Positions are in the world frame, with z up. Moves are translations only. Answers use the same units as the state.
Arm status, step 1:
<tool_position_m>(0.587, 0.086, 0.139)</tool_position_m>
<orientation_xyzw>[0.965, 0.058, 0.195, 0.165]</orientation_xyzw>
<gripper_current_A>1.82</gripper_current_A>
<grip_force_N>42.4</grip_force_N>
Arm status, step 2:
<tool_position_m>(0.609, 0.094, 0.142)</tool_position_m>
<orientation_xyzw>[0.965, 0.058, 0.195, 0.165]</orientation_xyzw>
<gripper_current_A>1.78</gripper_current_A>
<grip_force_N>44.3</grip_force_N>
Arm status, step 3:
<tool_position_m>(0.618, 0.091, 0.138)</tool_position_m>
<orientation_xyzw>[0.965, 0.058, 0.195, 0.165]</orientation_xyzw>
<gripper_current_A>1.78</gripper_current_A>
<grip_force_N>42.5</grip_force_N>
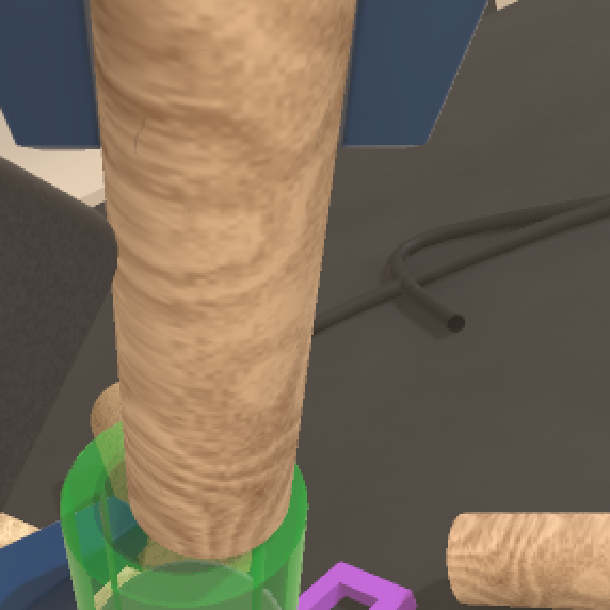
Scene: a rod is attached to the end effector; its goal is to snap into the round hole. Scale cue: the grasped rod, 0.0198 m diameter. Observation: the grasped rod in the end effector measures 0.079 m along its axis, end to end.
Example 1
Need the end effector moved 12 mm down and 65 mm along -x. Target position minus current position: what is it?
(-0.065, 0.000, -0.012)
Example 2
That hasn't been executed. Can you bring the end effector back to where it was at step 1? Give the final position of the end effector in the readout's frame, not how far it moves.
(0.587, 0.086, 0.139)
